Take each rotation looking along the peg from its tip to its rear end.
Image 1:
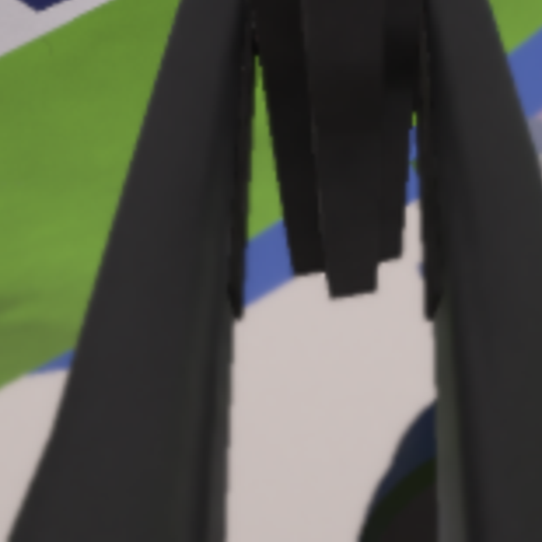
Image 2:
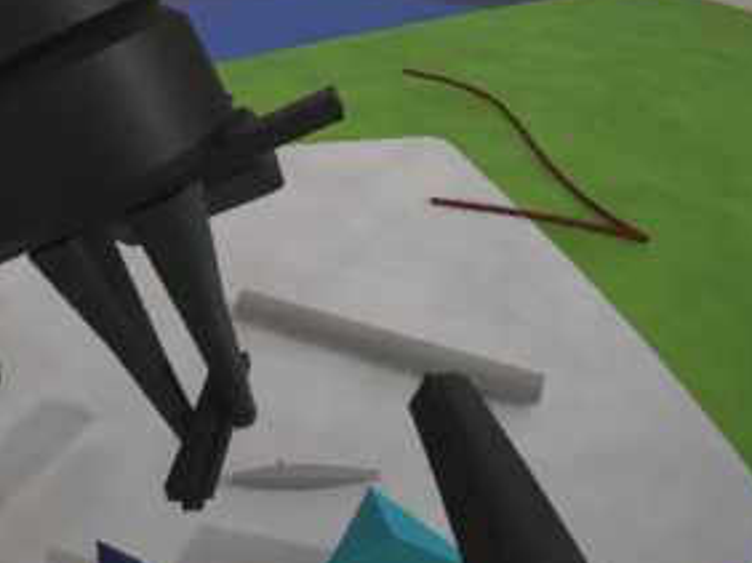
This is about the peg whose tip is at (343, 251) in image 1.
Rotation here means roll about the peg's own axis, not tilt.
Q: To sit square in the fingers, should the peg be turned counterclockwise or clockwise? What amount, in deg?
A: 10 deg counterclockwise

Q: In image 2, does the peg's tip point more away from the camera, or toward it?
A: toward
